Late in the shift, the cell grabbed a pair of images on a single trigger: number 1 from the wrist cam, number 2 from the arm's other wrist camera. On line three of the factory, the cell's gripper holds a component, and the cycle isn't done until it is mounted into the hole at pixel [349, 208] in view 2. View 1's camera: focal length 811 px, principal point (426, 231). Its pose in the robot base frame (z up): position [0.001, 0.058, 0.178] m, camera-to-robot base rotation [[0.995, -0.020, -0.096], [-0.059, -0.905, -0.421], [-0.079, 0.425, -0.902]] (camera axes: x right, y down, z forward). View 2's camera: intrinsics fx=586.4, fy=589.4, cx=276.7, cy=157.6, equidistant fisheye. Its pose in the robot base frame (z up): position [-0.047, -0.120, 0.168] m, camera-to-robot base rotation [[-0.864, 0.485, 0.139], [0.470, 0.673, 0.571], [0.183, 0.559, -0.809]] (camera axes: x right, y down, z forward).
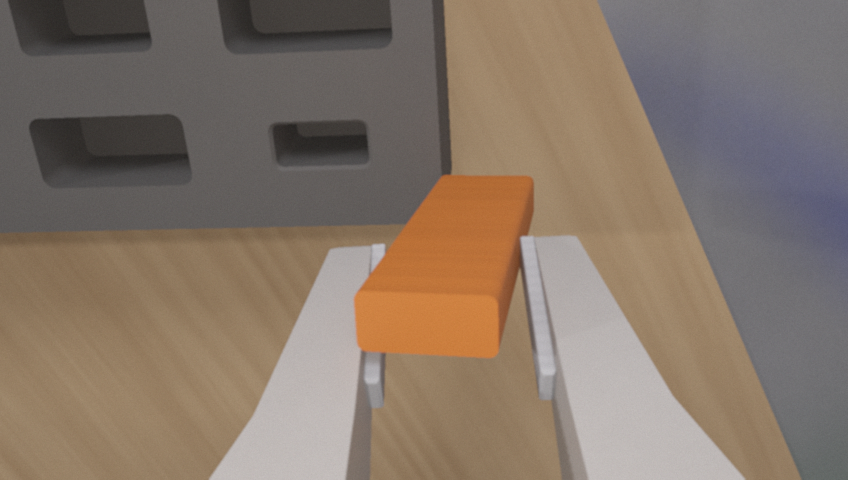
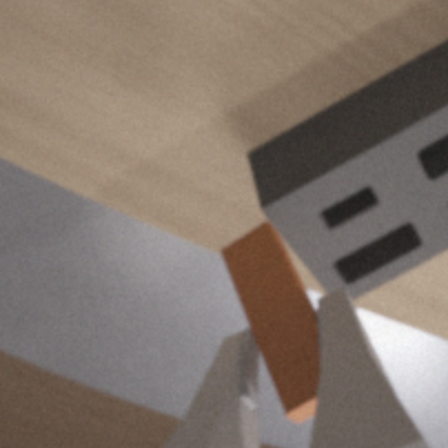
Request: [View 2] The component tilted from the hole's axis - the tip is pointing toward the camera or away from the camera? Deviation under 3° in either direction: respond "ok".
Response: toward
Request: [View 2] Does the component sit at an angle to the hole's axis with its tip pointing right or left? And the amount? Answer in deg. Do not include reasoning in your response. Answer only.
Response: left, 8°
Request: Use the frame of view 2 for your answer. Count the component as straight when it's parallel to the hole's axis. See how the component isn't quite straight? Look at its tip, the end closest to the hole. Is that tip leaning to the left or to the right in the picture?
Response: Left
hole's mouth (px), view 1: (320, 145)
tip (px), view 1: (486, 196)
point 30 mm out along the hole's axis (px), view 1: (283, 207)
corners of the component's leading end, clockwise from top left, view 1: (439, 175), (533, 175), (533, 217), (440, 216)
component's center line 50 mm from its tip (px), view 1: (439, 295)
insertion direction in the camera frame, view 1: [0.08, -0.42, 0.90]
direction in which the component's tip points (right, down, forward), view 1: [0.20, -0.31, 0.93]
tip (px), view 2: (249, 242)
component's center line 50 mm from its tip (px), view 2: (308, 373)
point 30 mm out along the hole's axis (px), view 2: (378, 275)
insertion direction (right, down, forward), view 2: [-0.18, -0.56, 0.81]
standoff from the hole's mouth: 0.0027 m
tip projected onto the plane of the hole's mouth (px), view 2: (247, 236)
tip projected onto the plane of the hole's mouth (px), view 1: (486, 190)
